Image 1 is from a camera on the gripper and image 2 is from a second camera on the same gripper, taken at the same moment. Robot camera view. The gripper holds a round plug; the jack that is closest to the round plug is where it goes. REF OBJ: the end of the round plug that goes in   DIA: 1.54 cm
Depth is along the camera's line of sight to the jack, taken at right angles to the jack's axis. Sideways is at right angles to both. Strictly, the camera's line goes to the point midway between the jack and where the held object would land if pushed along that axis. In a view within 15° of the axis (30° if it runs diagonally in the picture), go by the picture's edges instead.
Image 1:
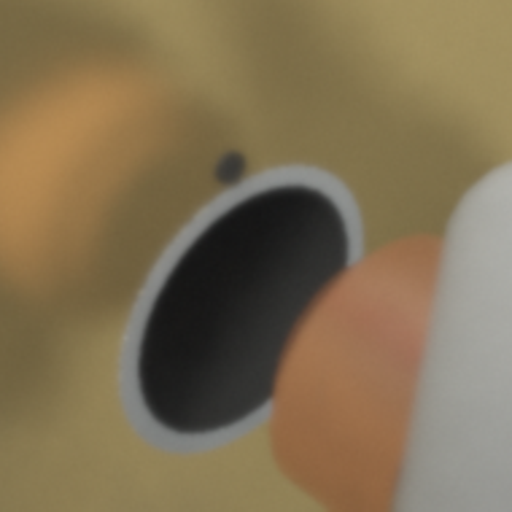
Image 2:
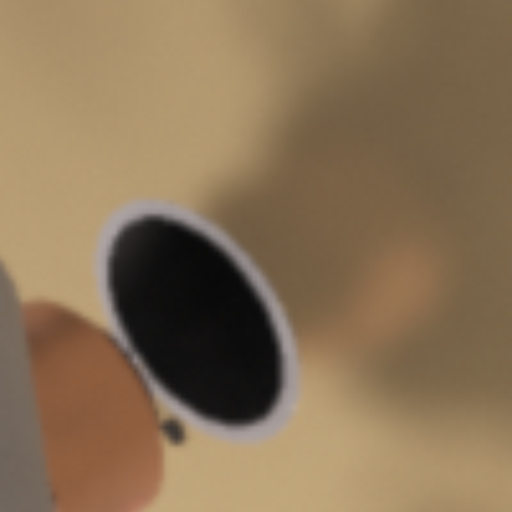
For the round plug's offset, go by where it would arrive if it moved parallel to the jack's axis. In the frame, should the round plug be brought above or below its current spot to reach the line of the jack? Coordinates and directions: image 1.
Below

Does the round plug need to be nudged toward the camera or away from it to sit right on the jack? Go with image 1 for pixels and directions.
Away from it

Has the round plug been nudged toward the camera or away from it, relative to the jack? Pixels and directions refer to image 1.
Toward it
